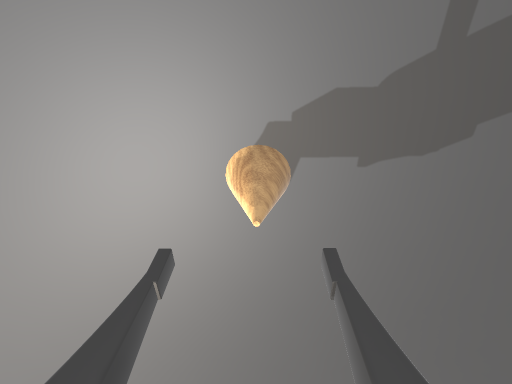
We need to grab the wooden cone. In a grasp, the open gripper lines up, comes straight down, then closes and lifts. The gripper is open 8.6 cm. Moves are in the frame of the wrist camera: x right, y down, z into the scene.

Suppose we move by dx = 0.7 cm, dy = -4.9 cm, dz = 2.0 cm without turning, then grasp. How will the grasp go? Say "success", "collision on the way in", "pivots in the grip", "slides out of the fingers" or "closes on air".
closes on air
